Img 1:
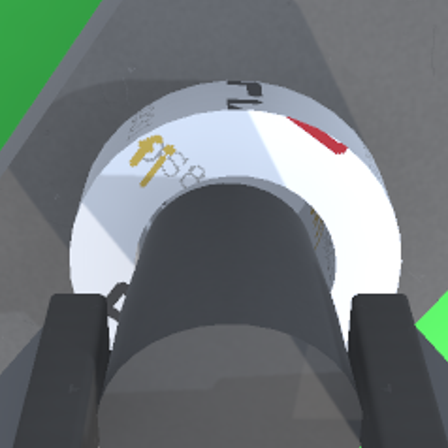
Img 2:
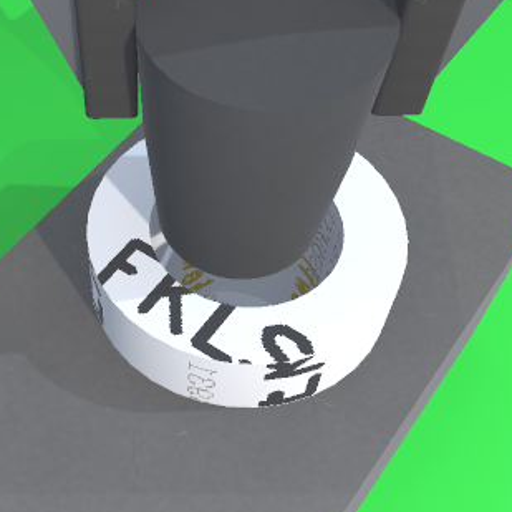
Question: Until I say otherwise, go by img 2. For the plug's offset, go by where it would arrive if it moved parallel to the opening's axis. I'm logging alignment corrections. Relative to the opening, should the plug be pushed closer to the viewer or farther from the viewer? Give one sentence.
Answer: It should be pushed closer to the viewer.
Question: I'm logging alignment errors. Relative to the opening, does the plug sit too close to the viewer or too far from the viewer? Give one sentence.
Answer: It sits too far from the viewer.
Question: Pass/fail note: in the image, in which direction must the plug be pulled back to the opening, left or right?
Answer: Right
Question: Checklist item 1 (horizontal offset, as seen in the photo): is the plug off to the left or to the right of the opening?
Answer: Left
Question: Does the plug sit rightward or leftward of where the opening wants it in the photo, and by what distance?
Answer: Leftward, 1 mm
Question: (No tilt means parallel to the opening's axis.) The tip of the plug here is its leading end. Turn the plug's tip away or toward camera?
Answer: toward
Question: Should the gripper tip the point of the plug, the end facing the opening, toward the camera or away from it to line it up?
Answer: Toward the camera
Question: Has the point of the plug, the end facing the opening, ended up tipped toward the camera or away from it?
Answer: Away from it
